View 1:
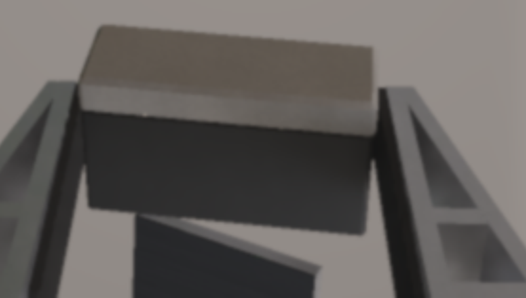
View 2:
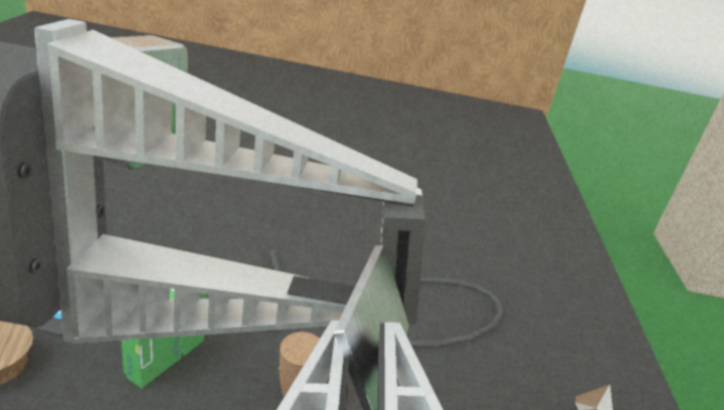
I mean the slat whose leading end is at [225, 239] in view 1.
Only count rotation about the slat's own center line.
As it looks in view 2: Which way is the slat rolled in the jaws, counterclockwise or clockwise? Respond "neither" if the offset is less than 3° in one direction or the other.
Counterclockwise
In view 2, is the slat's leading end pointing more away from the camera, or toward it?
Away
